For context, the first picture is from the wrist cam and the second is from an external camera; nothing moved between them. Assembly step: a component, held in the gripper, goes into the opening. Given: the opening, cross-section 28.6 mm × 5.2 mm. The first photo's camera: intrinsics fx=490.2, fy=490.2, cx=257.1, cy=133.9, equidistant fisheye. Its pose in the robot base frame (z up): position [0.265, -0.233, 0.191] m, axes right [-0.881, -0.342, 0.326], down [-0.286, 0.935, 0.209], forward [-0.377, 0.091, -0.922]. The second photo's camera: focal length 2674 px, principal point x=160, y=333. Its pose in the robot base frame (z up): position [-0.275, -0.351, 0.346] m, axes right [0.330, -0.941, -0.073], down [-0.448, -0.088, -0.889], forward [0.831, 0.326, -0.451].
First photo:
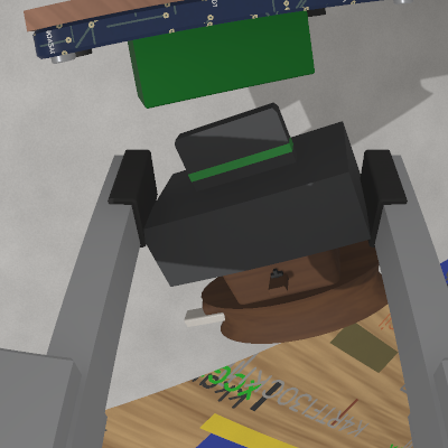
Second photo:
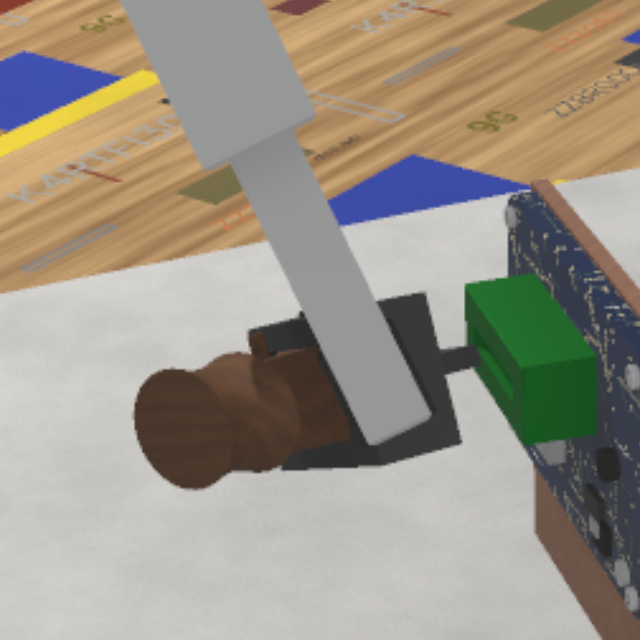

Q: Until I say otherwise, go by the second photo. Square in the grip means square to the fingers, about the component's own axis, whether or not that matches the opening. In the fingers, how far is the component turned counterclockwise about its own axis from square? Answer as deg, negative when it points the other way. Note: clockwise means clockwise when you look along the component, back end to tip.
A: +7
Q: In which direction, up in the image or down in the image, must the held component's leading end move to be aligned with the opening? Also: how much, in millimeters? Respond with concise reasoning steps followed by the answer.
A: Tip at x=451, y=358, opening at x=492, y=362
Gap along the axis ≈ 8.7 mm
Pushed straight in, it lands at x=490, y=352
Its miss has a component of 11.1 px up in the image
Scale that way ≈ 4.57 px/mm
Offset = 11.1 / 4.57 = 2.4 mm
Answer: down, 2.4 mm
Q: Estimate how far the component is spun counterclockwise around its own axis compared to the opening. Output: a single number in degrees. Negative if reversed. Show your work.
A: Across its tip, its midline runs from x=449, y=348 to x=454, y=368
Matched to the opening, that would run from x=451, y=348 to x=451, y=367
So it's rolled about 27° counterclockwise
Answer: +27
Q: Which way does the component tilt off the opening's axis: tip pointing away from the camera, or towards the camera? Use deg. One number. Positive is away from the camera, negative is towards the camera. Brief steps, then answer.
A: If it were straight, the component would be seen about 76° from end-on
It's seen about 64° from end-on
Its back end leans 76 - 64 = 12° towards the camera, so its tip points away from the camera
Answer: +12
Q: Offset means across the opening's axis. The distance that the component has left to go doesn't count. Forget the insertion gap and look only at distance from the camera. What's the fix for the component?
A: Move it toward the camera.
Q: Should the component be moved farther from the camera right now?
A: No
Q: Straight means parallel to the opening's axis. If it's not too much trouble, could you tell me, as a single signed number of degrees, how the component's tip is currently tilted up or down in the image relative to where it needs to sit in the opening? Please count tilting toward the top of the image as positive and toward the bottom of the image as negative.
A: +5°
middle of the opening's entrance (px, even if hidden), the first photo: x=223, y=85
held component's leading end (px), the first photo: x=223, y=121
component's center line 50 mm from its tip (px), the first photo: x=289, y=273
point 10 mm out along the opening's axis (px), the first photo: x=229, y=123
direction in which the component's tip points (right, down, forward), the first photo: [-0.36, -0.88, -0.31]
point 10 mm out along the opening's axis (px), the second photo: x=448, y=369
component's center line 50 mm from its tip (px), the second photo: x=244, y=412
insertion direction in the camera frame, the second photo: [0.98, -0.15, 0.13]
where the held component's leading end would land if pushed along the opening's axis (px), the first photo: x=218, y=88
